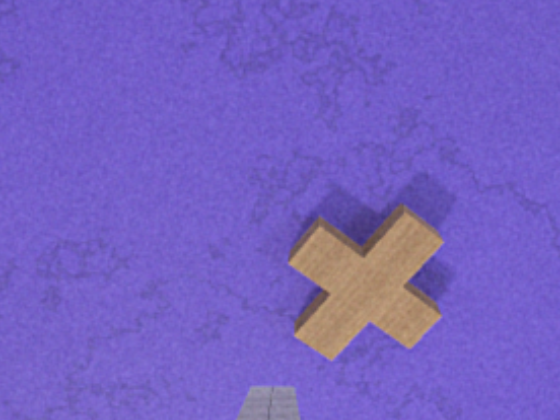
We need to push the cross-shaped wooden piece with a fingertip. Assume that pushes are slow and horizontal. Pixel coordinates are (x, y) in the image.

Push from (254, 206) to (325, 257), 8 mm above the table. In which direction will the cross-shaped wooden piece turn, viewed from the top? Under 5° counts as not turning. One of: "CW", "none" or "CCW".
none
